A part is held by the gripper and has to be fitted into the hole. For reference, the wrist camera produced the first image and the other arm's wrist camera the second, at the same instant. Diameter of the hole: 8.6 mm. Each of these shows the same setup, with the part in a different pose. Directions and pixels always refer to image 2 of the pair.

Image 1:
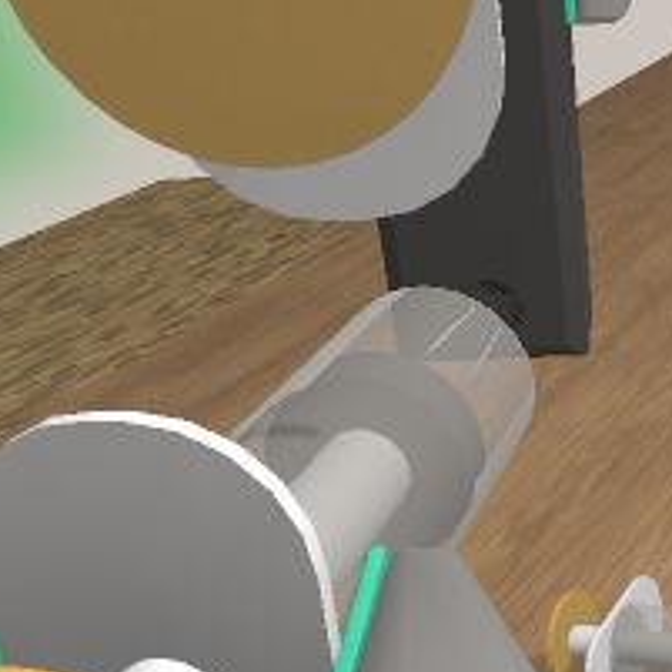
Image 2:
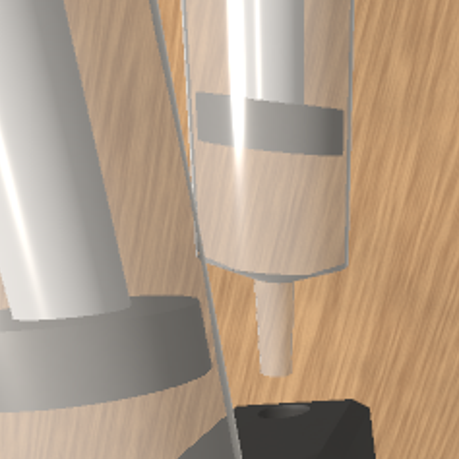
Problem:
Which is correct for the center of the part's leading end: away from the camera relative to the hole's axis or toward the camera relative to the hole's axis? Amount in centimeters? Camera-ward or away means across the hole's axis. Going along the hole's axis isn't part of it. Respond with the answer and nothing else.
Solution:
toward, 0.1 cm
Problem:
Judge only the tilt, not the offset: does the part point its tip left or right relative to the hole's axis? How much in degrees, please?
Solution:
left, 8 degrees
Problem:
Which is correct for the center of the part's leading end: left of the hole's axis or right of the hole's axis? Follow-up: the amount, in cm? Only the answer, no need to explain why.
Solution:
0.0 cm

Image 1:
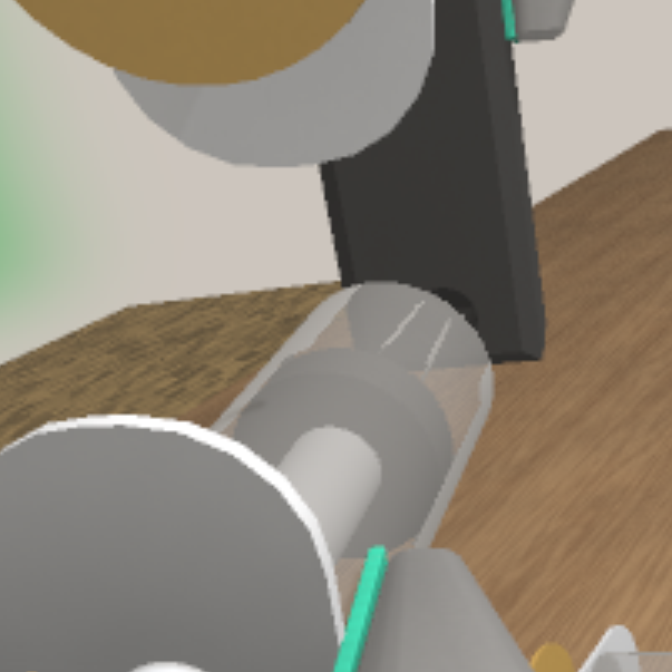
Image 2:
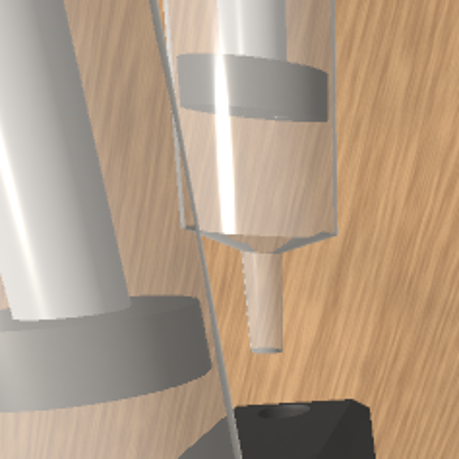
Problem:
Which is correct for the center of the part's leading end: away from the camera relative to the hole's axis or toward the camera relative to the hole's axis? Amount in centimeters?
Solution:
toward, 0.4 cm
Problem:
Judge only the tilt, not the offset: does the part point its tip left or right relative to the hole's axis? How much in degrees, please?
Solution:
left, 7 degrees
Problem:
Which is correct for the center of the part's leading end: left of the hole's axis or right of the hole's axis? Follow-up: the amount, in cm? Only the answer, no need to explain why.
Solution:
left, 0.1 cm
